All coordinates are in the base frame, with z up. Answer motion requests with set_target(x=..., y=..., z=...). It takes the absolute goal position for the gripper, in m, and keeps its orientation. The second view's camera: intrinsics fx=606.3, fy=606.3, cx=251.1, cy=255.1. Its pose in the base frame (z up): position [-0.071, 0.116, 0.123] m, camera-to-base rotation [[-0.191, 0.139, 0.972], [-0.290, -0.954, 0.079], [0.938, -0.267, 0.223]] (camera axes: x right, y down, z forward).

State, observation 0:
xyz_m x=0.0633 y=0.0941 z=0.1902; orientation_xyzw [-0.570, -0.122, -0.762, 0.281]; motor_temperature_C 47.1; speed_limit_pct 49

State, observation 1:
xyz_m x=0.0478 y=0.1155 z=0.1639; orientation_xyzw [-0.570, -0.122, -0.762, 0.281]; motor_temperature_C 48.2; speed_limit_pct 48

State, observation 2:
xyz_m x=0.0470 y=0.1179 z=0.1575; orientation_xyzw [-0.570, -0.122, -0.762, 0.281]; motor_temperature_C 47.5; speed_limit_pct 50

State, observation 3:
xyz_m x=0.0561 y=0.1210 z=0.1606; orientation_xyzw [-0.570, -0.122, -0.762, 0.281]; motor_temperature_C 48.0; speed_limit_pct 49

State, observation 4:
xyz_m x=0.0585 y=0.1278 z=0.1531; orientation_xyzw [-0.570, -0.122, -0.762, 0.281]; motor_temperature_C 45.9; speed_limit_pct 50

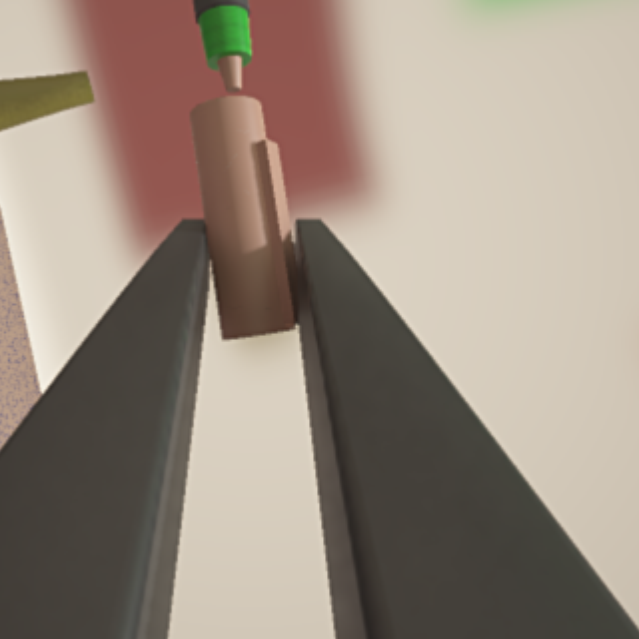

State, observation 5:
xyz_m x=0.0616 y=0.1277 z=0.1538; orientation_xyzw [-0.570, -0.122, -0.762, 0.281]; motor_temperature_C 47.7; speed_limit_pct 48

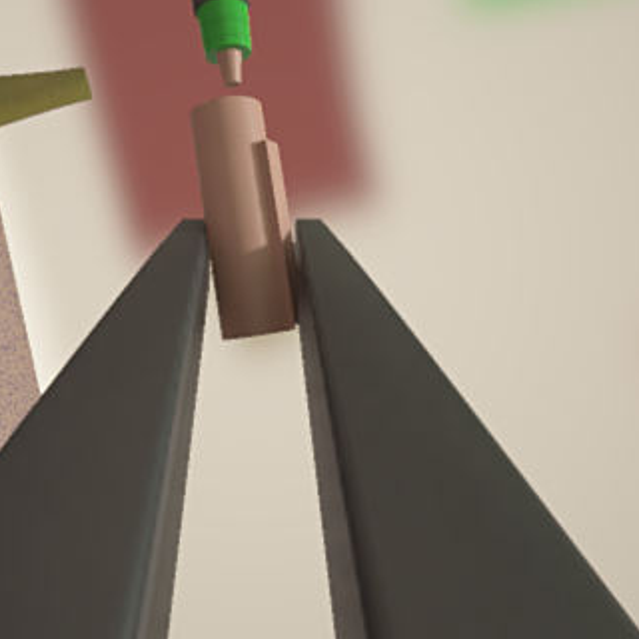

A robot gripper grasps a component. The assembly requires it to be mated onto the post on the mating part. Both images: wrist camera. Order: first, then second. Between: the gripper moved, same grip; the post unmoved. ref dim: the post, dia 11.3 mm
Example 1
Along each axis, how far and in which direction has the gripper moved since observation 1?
x=0.0138 y=0.0122 z=-0.0101
